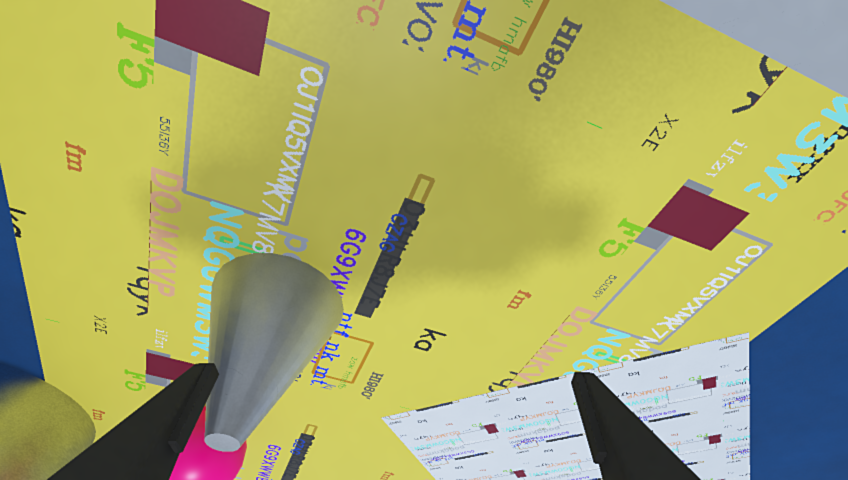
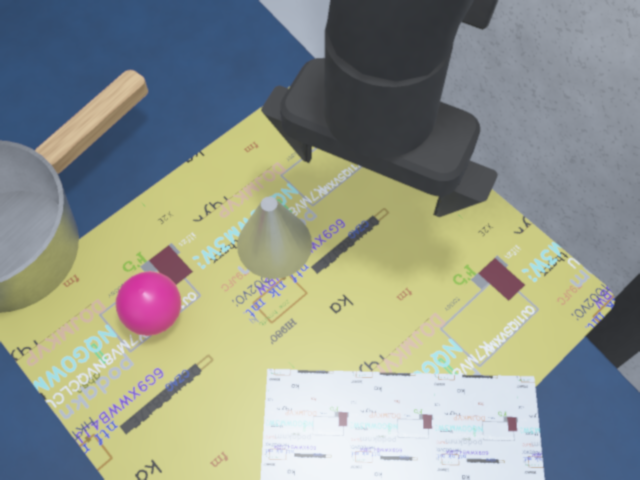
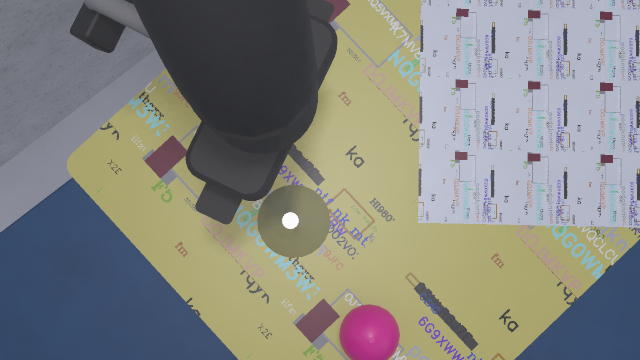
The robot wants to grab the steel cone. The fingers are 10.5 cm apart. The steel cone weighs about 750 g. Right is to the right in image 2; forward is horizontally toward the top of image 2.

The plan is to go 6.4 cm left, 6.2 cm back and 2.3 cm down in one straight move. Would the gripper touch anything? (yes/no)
yes
